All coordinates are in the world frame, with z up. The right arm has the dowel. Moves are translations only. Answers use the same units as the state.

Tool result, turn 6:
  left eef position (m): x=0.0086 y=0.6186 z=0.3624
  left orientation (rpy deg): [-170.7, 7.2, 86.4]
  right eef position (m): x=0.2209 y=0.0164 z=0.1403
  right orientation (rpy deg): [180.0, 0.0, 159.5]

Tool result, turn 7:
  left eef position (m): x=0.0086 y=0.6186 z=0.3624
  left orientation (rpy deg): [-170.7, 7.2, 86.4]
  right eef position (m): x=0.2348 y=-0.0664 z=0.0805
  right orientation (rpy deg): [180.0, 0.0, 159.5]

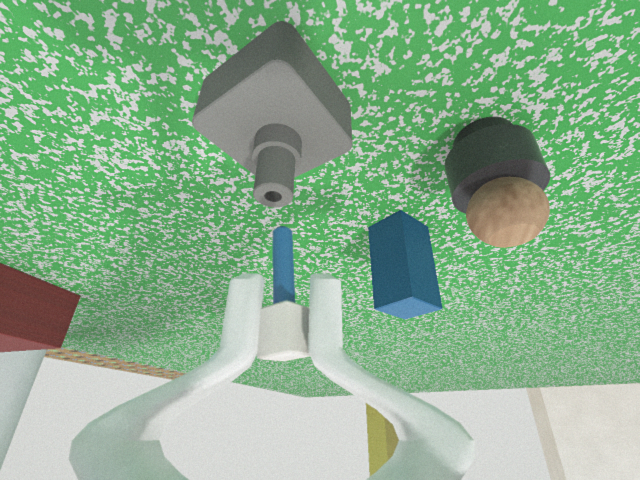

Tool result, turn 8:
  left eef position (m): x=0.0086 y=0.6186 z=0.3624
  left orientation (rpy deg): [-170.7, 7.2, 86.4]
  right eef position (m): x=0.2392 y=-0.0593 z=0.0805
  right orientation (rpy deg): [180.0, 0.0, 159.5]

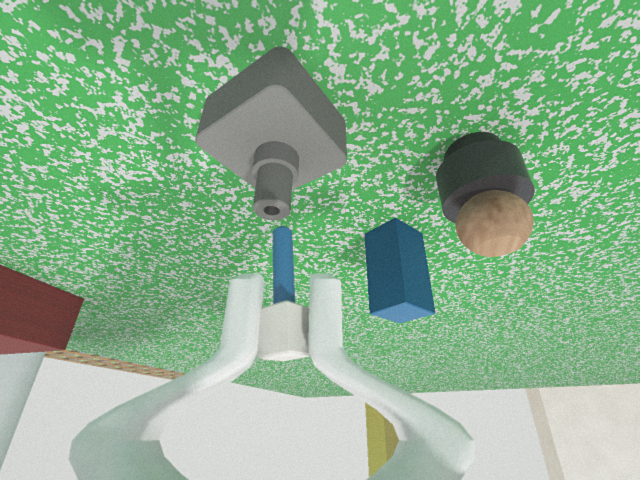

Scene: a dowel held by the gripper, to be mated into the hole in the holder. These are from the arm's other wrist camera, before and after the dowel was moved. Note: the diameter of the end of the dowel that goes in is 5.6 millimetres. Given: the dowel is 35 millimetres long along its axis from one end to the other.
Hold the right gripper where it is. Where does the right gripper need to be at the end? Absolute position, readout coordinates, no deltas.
x=0.2392 y=-0.0593 z=0.0805
